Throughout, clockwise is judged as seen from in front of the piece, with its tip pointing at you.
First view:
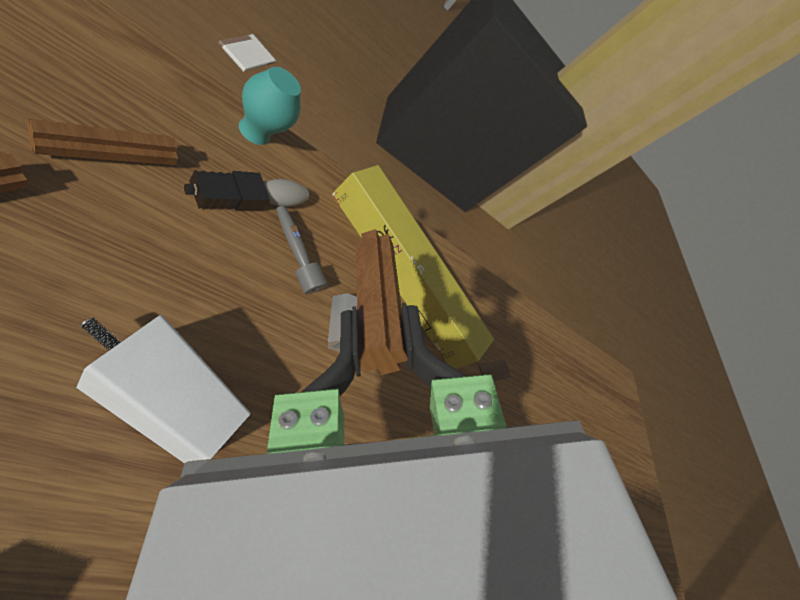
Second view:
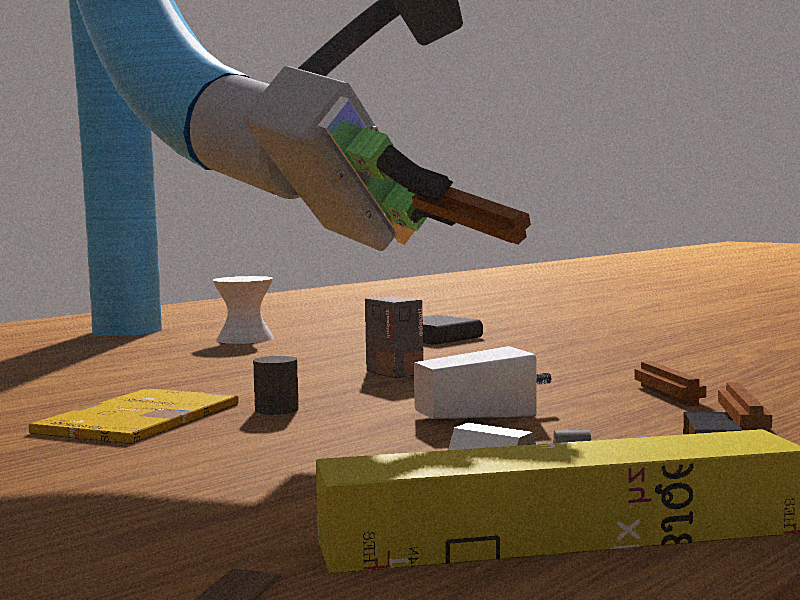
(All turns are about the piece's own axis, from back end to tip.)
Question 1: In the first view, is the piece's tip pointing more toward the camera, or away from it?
away
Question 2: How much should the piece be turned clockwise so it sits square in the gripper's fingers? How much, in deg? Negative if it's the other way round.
-16
